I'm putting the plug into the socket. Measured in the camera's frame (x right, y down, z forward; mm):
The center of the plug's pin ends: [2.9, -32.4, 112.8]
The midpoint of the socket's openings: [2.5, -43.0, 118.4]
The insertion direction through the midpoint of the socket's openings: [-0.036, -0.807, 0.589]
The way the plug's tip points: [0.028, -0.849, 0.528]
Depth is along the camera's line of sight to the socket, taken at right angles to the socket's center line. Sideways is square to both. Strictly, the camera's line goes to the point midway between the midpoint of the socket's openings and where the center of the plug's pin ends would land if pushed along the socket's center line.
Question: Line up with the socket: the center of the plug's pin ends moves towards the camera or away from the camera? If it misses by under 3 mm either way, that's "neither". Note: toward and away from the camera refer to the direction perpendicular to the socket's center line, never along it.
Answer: neither
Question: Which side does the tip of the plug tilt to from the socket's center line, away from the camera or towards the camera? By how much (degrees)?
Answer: Towards, 4 degrees
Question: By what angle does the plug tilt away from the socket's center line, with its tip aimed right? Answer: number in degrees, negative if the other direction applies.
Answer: +4
